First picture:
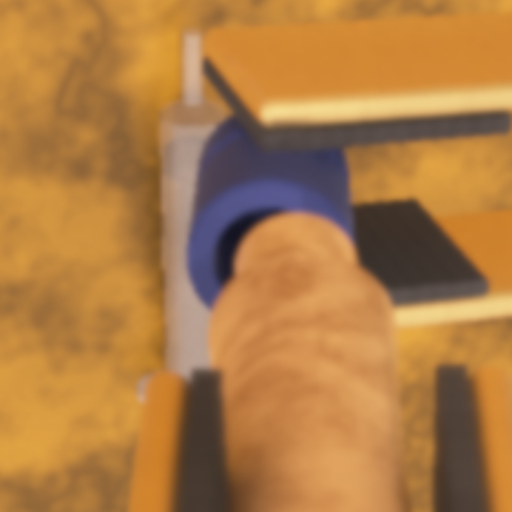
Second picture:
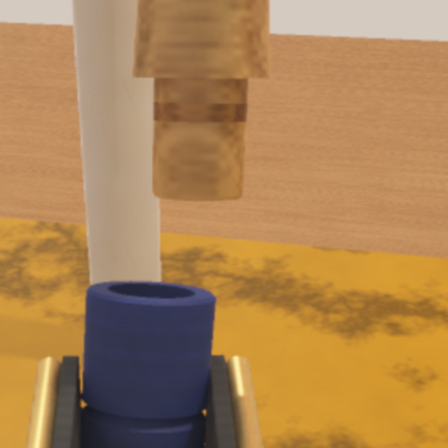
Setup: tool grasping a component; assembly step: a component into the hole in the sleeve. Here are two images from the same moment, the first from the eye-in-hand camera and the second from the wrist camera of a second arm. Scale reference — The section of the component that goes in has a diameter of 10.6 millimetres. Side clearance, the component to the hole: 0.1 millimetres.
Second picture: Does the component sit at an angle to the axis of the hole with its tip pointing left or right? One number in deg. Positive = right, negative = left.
3
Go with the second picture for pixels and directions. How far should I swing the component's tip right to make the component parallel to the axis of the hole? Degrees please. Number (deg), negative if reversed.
-3
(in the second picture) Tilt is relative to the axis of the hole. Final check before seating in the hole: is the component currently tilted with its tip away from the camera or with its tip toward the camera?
It is tilted with its tip 3° away from the camera.
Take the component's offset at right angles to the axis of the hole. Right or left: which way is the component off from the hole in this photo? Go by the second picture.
It's off to the right.
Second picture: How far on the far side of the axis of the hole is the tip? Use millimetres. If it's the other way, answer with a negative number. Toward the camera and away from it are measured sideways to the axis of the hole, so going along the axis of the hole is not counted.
-2
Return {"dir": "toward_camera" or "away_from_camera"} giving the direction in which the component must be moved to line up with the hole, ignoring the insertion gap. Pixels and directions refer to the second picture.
{"dir": "away_from_camera"}
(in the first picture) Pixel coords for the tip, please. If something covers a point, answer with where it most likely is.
x=296, y=266
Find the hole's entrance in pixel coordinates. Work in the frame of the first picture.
x=270, y=261
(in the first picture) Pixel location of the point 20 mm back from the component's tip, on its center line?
x=306, y=380
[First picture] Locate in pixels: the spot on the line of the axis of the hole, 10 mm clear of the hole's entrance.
x=268, y=306
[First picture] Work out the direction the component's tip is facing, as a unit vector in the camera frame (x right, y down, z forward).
[-0.05, -0.57, 0.82]
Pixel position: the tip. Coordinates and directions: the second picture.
x=197, y=196
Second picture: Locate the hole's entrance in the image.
x=151, y=290
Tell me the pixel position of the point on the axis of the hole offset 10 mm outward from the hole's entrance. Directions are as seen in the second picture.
x=156, y=206
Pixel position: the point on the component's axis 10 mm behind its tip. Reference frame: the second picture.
x=200, y=105
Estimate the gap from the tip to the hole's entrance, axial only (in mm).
12
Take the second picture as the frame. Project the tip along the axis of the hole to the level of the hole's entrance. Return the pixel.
x=190, y=295
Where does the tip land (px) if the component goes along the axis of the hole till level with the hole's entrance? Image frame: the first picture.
x=296, y=216
